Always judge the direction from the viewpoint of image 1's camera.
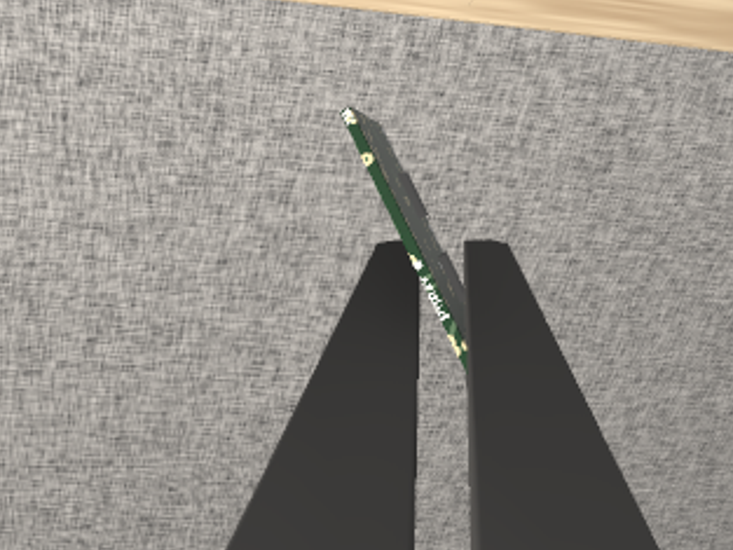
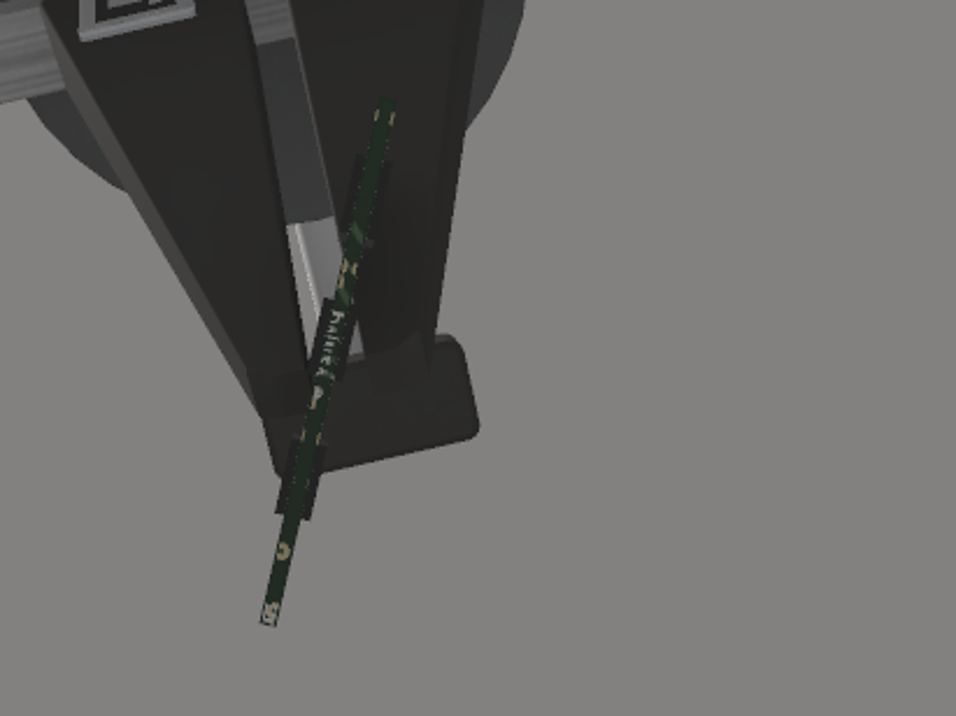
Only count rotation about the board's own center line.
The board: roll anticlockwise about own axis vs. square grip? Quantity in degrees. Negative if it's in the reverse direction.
26
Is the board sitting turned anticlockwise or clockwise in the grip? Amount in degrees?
26° anticlockwise
